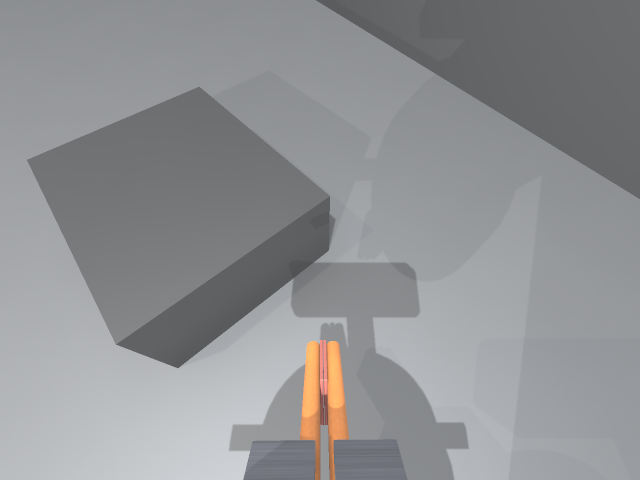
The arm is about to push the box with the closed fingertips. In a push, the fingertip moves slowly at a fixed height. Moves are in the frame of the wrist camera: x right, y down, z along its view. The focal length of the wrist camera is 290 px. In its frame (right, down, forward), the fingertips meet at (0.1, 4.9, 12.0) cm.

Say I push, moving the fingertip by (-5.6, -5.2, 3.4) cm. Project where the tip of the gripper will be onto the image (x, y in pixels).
(216, 234)

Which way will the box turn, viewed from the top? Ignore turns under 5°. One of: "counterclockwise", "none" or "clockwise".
none

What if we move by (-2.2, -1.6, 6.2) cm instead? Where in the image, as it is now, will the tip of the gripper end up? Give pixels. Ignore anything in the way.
(286, 293)

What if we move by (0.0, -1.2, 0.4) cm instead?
(323, 327)

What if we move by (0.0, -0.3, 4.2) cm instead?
(322, 323)

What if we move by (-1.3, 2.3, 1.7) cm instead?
(295, 393)
